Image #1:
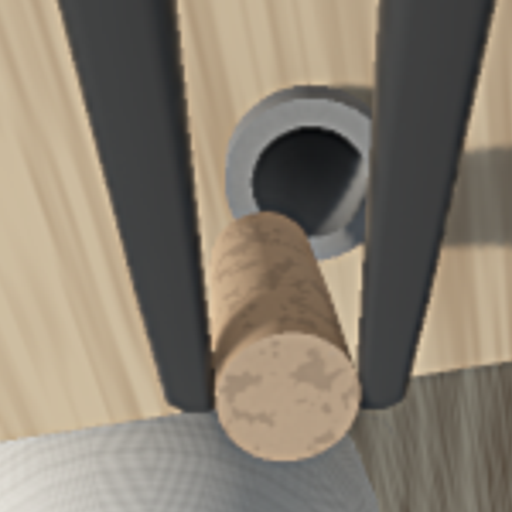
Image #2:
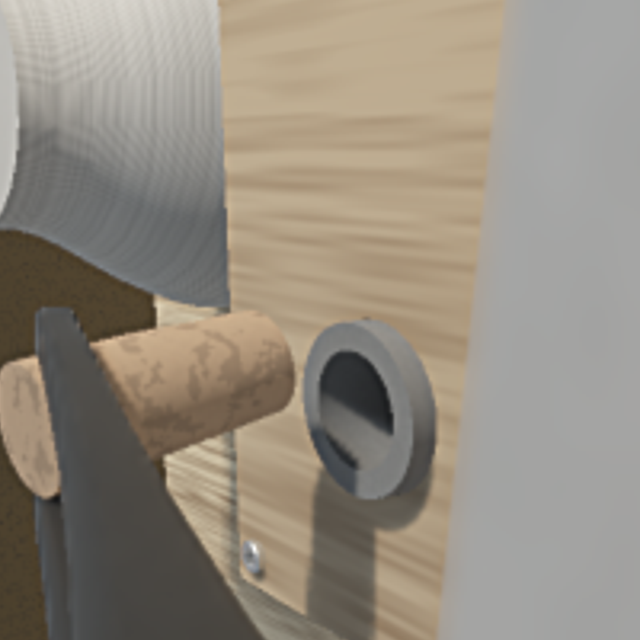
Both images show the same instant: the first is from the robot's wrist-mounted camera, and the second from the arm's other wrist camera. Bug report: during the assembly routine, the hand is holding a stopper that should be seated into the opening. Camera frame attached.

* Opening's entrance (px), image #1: (310, 183)
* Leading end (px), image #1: (261, 262)
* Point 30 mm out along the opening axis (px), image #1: (316, 330)
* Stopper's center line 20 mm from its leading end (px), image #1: (278, 347)
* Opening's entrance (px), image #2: (353, 410)
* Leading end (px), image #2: (261, 361)
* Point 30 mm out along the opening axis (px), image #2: (119, 446)
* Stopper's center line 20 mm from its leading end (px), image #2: (112, 404)
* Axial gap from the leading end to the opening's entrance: 1.02 cm
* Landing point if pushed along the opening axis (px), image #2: (336, 351)
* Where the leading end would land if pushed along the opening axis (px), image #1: (261, 216)

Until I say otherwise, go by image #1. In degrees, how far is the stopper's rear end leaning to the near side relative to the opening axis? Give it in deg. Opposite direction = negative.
6

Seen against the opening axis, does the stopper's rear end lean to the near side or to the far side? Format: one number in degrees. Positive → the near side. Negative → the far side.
6

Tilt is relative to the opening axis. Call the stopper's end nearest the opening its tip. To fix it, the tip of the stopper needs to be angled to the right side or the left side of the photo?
It needs to be angled to the right side.

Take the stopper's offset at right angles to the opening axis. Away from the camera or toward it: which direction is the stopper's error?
Away from the camera.

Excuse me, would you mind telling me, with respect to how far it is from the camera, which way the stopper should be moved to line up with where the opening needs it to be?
Nearer the camera

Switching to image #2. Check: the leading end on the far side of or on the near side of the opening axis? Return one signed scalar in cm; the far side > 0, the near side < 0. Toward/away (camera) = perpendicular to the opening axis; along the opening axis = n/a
0.13

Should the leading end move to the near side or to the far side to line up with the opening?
Near side
